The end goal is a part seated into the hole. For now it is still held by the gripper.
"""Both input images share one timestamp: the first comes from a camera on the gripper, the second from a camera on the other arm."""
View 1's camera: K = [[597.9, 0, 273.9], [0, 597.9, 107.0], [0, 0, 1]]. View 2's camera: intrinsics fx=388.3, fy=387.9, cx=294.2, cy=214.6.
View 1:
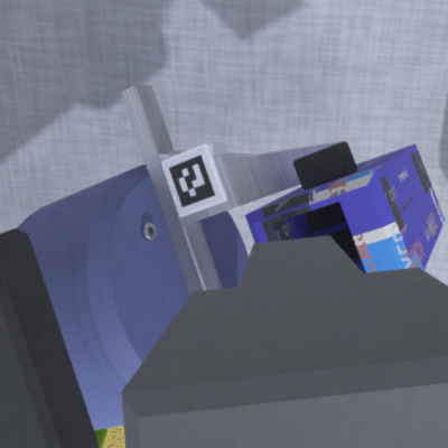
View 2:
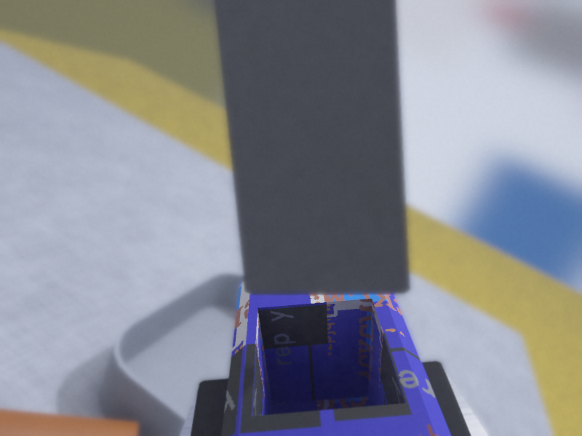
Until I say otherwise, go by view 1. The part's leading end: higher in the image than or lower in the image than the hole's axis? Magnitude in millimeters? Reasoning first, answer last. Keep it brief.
Leading end at [295, 278], hole at [317, 250]
Gap along the axis ≈ 14.0 mm
Pushed straight in, it lands at [315, 260]
Its miss has a component of 9.9 px down in the image
Scale that way ≈ 4.34 px/mm
Offset = 9.9 / 4.34 = 2.3 mm
=> Lower, 2.3 mm
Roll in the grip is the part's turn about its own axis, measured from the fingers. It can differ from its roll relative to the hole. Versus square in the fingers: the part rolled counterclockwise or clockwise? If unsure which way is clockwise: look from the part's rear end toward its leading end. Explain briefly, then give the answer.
Across its leading end, its midline runs from [260, 282] to [330, 274]
Square in the fingers, that would run from [260, 280] to [331, 275]
So it's rolled about 2° counterclockwise
=> Counterclockwise
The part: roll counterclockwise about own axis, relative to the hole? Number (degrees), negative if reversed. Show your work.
Across its leading end, its midline runs from [260, 282] to [330, 274]
Matched to the hole, that would run from [262, 290] to [328, 265]
So it's rolled about 14° clockwise
=> -14
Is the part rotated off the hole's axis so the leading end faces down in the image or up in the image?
Down
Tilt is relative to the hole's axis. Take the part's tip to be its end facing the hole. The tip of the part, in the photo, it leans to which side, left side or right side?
left
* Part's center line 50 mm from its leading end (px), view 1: [309, 347]
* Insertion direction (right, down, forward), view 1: [0.35, -0.03, 0.93]
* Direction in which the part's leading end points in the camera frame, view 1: [0.00, 0.11, 0.99]
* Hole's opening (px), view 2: [320, 348]
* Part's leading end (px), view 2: [334, 272]
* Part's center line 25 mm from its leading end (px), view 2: [317, 45]
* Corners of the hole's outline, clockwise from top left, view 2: [257, 307], [371, 298], [405, 403], [251, 416]
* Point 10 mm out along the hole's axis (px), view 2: [318, 292]
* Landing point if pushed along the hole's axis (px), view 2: [336, 355]
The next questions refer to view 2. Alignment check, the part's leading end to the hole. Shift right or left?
Left
